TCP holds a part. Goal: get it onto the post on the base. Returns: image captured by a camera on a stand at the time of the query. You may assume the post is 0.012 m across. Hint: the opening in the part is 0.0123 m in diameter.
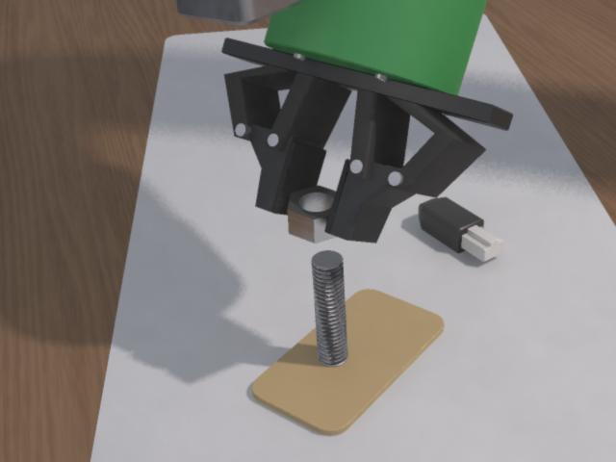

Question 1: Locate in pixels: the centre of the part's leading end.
[317, 226]
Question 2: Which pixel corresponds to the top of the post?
[327, 258]
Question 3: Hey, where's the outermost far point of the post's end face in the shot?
[326, 249]
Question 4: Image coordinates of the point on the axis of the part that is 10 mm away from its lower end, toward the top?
[316, 202]
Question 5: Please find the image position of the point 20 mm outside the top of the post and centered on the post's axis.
[324, 212]
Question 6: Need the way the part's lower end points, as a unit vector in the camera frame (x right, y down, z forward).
[0.02, 0.82, 0.57]
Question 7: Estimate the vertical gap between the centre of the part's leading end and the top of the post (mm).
15.3 mm
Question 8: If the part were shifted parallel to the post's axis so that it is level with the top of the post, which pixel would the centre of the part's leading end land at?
[319, 261]
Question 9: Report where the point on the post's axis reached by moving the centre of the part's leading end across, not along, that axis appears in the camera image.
[324, 223]
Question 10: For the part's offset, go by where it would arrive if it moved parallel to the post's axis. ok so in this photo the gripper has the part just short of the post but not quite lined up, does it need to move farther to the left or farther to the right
farther to the right
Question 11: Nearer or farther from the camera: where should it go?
farther
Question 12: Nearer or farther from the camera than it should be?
nearer
